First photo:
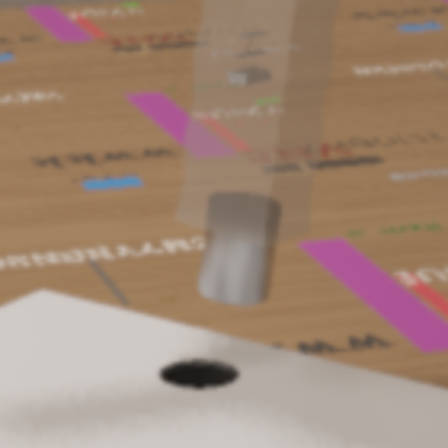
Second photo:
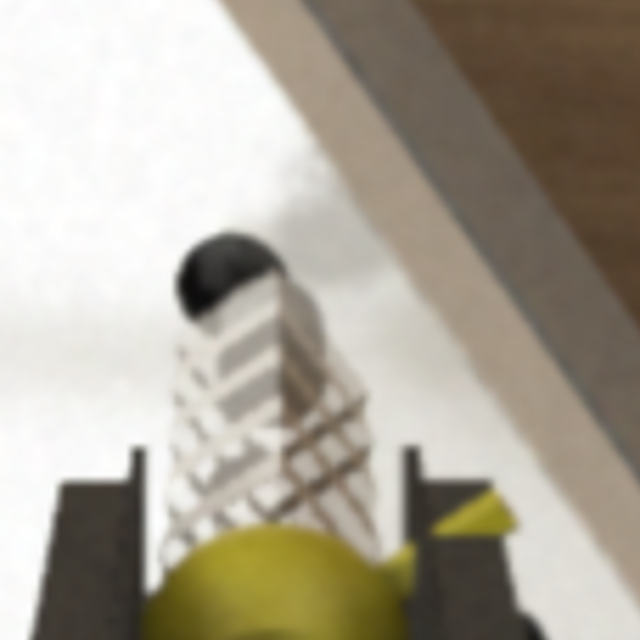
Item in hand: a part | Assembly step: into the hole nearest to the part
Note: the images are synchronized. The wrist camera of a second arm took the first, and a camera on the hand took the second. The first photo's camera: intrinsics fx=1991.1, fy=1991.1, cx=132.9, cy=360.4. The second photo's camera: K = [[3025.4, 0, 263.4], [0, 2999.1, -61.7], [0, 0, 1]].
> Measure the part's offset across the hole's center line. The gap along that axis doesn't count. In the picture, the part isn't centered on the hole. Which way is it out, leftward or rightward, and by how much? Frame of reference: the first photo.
Rightward, 4.1 mm
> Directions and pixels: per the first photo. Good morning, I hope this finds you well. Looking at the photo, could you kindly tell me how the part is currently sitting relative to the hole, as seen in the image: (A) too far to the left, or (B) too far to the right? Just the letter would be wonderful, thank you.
B
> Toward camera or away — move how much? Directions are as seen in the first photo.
1.6 mm toward the camera.
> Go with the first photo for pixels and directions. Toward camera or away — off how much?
1.6 mm away from the camera.
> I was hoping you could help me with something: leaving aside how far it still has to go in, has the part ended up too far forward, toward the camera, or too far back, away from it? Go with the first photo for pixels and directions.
back
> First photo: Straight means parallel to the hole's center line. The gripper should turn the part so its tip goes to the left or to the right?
So the tip goes to the right.
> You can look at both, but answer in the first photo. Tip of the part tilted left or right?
Left
